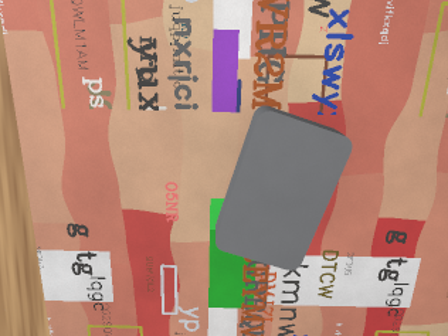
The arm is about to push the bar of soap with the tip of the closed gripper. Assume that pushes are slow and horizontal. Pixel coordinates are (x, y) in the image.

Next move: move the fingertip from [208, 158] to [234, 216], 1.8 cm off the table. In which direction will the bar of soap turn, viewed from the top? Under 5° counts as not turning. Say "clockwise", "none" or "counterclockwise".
counterclockwise
